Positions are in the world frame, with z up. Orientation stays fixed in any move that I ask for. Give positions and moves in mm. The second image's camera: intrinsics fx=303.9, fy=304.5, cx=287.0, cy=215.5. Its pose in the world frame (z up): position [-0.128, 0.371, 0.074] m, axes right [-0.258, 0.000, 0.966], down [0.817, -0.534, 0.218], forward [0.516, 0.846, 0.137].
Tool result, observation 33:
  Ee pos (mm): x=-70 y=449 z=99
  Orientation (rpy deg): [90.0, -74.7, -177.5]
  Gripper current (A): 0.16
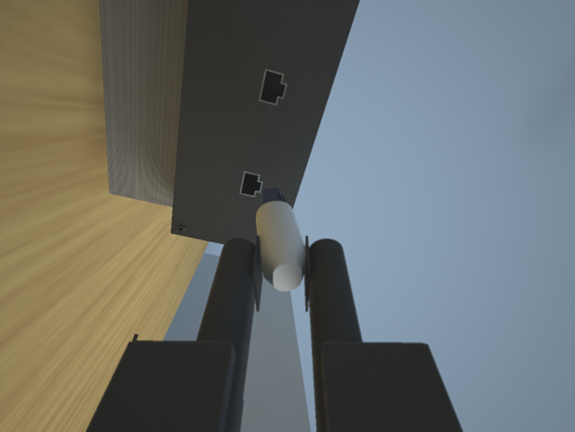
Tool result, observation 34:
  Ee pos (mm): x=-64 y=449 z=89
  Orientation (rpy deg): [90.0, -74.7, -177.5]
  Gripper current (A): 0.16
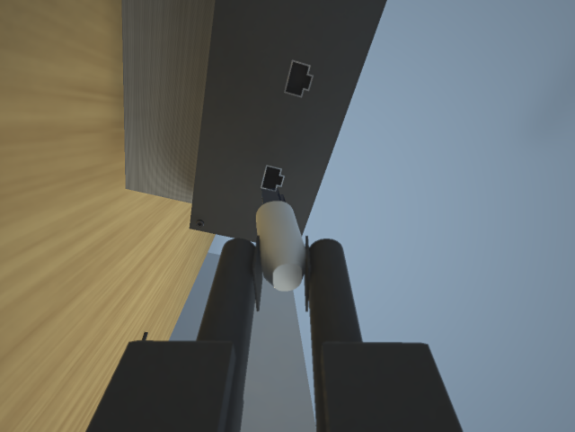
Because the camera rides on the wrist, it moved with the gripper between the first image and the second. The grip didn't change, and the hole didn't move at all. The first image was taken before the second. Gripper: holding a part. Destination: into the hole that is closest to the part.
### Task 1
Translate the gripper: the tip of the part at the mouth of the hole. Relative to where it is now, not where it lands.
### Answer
x=3 y=28 z=0
